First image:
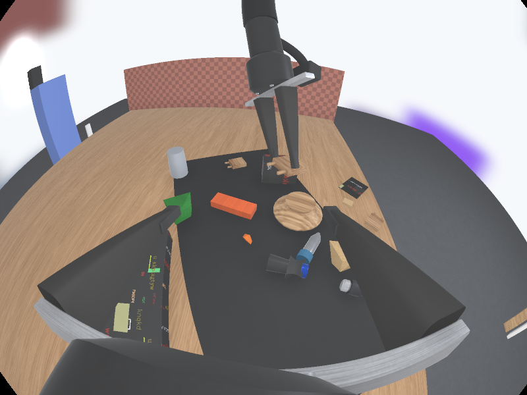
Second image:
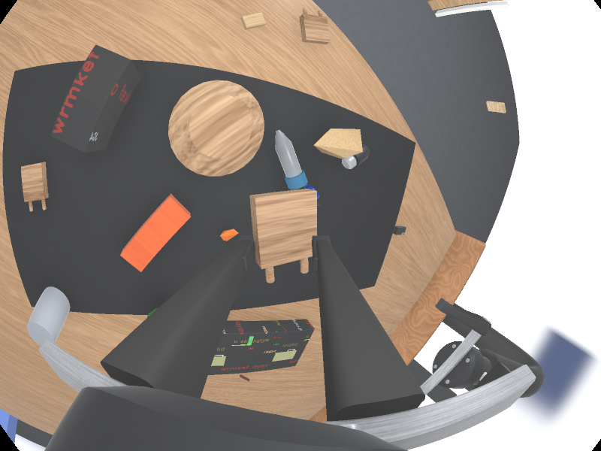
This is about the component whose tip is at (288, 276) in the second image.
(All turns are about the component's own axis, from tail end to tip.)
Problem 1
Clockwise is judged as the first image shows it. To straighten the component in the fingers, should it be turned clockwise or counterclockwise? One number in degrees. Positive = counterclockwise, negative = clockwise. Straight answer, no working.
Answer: 29.3
